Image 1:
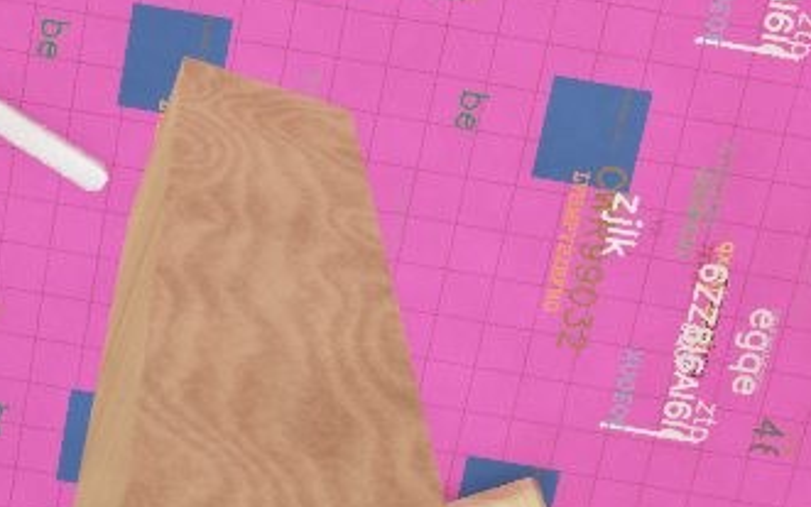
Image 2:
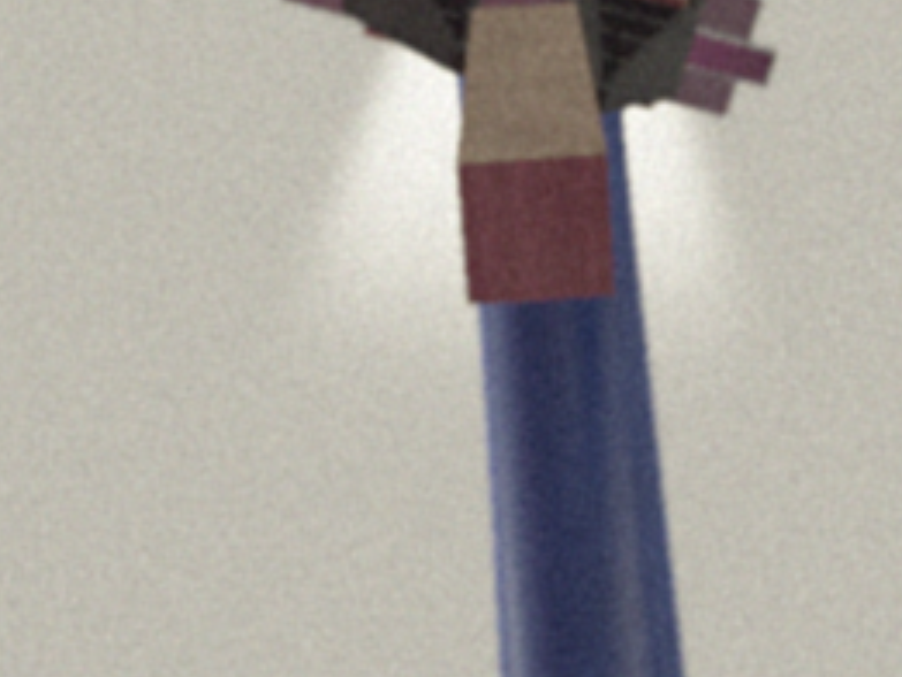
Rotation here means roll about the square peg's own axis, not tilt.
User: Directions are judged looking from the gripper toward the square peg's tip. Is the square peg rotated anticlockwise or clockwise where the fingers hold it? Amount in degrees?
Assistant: clockwise, 19°
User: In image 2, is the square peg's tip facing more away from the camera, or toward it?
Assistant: toward
